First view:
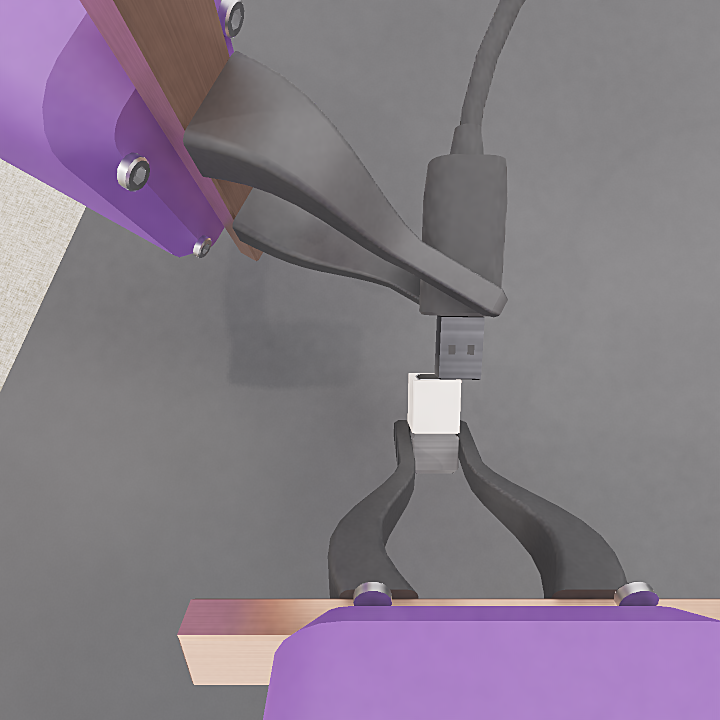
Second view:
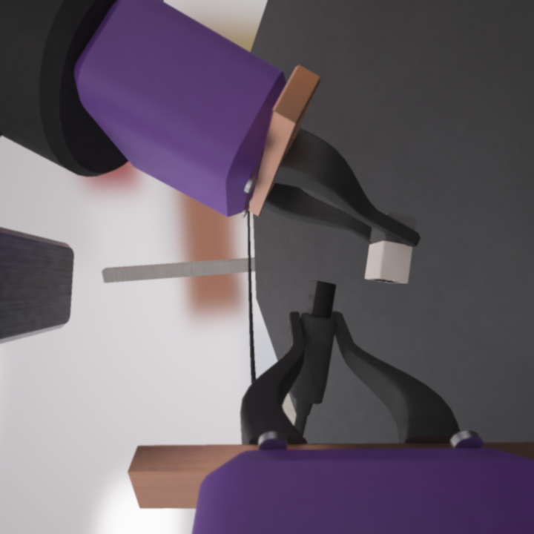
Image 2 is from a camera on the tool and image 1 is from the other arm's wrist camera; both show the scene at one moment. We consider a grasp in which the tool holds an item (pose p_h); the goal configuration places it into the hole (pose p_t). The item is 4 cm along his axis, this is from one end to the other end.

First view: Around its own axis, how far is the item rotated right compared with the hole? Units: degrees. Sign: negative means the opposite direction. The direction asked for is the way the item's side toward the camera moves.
0
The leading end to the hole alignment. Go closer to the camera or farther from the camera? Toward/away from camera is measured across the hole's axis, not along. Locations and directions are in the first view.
farther
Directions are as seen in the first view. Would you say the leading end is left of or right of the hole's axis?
right
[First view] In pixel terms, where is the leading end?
[455, 376]
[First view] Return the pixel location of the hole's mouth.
[433, 376]
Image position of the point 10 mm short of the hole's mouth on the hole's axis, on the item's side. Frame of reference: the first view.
[434, 337]
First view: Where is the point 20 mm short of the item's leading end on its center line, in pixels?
[460, 272]
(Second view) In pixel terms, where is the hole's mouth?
[385, 280]
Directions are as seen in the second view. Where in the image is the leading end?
[324, 282]
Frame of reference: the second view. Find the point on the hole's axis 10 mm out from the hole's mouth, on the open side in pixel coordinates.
[381, 308]
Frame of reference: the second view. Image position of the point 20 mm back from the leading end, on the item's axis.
[314, 338]
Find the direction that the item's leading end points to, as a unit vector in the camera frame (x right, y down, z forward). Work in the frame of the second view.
[0.17, -0.98, 0.06]
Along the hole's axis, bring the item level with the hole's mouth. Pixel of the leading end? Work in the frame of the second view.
[325, 270]
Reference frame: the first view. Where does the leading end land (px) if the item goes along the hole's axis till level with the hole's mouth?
[454, 397]
